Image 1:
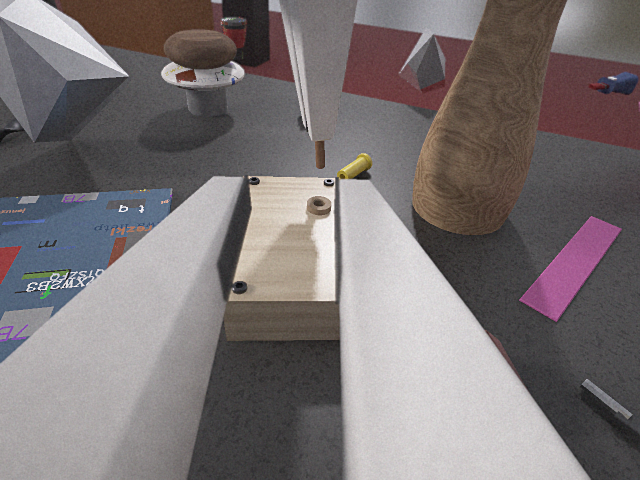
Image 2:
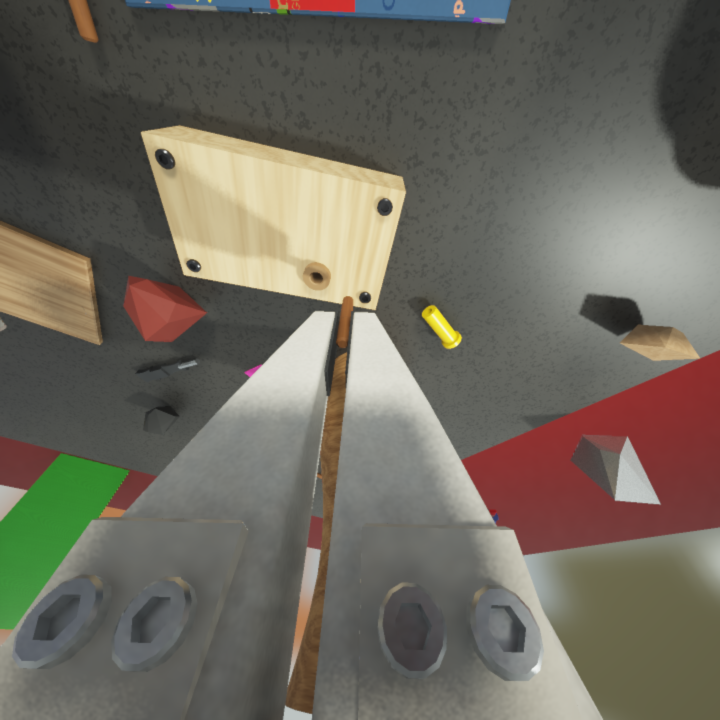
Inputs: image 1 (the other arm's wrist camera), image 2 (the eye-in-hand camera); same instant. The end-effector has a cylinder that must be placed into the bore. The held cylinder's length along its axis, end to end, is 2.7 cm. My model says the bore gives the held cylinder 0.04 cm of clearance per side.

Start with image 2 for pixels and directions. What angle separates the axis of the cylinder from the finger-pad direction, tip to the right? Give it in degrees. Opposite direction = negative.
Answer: 0
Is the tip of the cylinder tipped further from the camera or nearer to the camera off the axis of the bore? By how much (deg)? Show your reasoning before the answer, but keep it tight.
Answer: If it were straight, the cylinder would be seen about 33° from end-on
It's seen about 28° from end-on
Its back end leans 33 - 28 = 5° nearer to the camera, so its tip points further from the camera
So: further, 5 deg
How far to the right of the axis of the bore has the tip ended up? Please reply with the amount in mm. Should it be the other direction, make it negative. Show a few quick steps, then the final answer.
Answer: Tip at (348, 299), bore at (316, 278)
Gap along the axis ≈ 9.5 mm
Pushed straight in, it lands at (350, 286)
Its miss has a component of 35.1 px to the right
Scale that way ≈ 2.57 px/mm
Offset = 35.1 / 2.57 = 13.7 mm
So: 13.7
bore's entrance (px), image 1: (319, 202)
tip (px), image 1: (320, 167)
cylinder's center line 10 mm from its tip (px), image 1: (319, 146)
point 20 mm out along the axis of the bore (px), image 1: (322, 161)
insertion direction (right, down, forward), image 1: [-0.06, 0.77, 0.63]
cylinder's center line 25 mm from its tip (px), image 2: (343, 339)
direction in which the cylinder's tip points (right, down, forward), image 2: [0.02, -0.63, 0.78]
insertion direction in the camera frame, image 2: [0.05, -0.69, 0.72]
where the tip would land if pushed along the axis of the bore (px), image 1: (319, 186)
